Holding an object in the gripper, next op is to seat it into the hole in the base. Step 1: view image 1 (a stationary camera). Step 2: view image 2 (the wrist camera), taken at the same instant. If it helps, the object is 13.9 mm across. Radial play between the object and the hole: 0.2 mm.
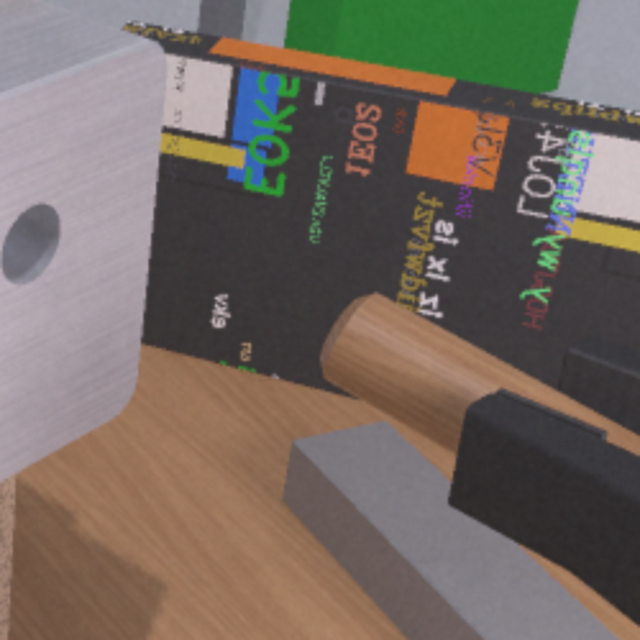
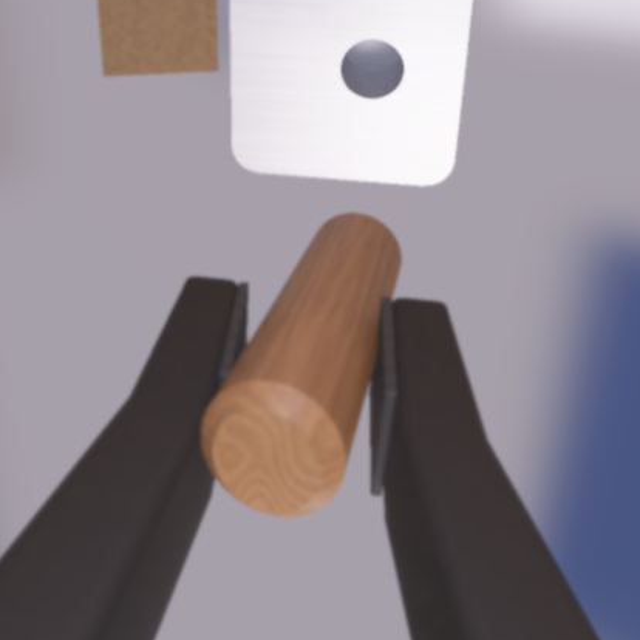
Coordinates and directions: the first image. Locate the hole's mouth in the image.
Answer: (31, 244)

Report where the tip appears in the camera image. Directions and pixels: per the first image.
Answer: (341, 330)

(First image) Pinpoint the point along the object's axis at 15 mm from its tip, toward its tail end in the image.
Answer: (435, 383)

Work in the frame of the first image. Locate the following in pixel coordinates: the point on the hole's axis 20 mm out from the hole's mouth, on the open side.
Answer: (122, 288)

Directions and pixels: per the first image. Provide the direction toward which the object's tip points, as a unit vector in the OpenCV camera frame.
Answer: [-0.76, -0.51, 0.41]

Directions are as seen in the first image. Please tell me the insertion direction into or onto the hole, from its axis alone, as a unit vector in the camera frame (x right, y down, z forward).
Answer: [-0.68, -0.42, 0.60]

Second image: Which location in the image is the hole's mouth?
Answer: (372, 69)

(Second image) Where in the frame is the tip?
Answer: (357, 251)

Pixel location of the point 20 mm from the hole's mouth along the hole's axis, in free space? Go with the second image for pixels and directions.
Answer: (370, 103)

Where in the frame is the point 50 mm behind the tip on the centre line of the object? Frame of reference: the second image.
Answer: (273, 445)

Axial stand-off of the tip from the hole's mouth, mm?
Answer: 59.2 mm

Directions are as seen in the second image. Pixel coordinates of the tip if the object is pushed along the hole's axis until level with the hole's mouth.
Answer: (367, 108)

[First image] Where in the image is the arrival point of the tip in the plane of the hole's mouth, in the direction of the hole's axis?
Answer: (36, 192)

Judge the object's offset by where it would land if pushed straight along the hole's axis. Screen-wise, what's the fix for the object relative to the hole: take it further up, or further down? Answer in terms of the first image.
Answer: Take it further down on the screen.

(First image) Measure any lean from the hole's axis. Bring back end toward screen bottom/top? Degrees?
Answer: Toward screen top, 5°

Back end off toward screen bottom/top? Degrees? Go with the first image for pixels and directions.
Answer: Toward screen bottom, 5°

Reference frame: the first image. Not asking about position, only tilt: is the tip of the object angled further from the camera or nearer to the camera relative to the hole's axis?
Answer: nearer

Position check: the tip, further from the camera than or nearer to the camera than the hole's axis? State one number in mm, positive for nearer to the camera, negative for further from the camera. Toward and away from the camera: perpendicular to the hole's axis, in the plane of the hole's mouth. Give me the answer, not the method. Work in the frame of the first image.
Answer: +4.8

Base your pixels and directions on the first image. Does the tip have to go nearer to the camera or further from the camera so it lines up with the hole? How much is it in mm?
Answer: further, 4.8 mm
